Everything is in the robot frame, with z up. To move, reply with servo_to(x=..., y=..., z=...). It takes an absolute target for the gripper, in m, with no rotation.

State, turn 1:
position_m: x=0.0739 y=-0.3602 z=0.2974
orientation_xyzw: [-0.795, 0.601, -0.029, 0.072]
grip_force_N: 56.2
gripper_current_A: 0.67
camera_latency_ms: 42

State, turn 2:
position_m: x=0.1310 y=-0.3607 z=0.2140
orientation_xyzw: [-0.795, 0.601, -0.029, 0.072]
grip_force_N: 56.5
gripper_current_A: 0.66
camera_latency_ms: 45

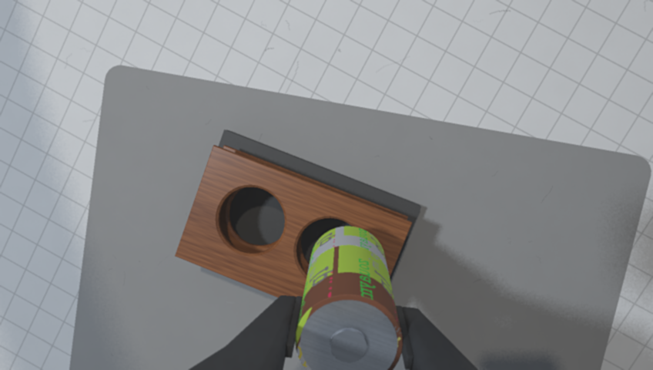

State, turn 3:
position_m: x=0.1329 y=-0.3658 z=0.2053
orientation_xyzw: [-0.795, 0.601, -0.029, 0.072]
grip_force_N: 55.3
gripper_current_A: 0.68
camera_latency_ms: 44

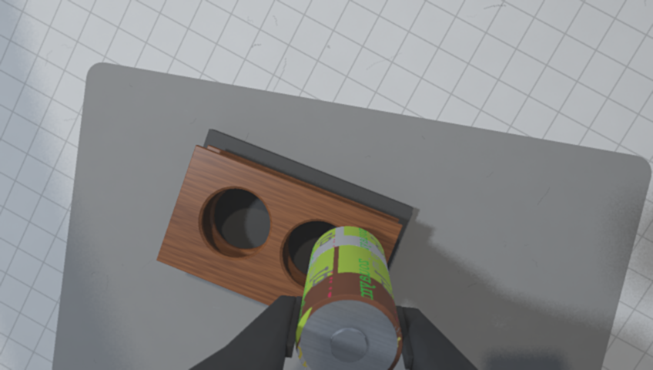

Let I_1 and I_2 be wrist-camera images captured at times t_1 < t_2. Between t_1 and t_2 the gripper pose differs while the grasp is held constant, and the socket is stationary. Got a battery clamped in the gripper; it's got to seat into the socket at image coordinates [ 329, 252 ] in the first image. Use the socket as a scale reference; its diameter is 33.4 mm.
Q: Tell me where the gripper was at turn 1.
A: x=0.0739 y=-0.3602 z=0.2974
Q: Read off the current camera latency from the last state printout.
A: 44 ms
